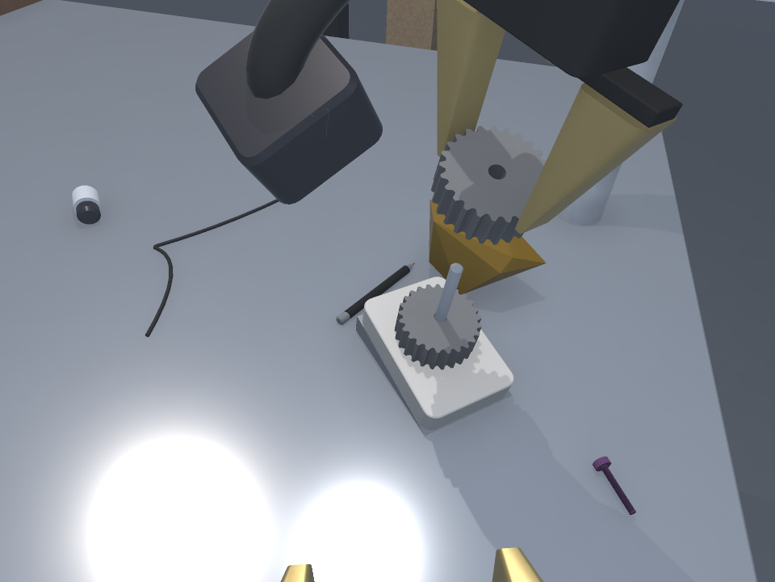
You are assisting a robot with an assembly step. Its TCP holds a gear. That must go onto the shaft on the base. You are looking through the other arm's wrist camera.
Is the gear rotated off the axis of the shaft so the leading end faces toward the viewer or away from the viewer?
away

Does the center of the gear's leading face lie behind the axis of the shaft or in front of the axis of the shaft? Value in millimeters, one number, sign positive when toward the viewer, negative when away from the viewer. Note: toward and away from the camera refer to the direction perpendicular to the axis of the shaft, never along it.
-2.0

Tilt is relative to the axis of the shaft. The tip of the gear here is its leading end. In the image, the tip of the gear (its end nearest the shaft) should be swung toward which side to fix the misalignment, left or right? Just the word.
right

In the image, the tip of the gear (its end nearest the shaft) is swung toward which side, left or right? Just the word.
left
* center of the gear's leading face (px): [485, 196]
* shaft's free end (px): [457, 266]
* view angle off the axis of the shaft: 43.0°
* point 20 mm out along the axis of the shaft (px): [465, 241]
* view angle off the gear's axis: 38.5°
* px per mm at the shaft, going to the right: 1.8
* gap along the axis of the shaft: 50.2 mm
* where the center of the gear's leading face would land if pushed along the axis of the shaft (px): [461, 265]
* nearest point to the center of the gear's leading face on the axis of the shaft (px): [480, 198]
